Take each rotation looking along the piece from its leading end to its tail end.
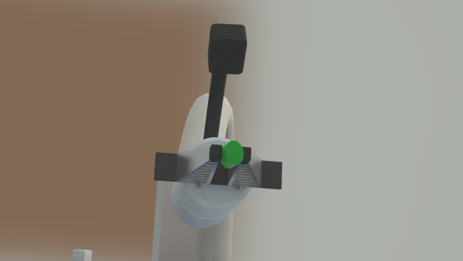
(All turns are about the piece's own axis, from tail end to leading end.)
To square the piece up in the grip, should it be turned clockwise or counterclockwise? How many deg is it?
17.0° clockwise
